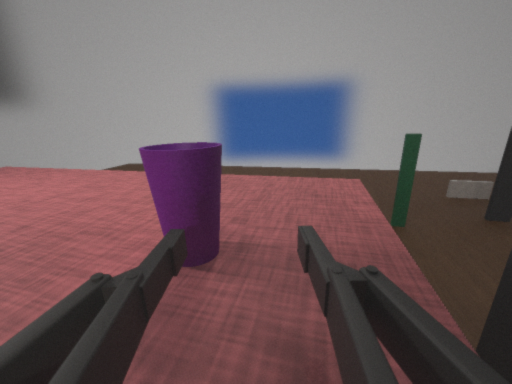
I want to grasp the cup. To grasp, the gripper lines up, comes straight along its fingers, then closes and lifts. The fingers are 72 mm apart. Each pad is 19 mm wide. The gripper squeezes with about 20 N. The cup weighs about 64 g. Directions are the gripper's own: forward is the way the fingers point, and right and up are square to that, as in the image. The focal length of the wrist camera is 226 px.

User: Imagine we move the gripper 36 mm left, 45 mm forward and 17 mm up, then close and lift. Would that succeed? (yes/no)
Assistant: no
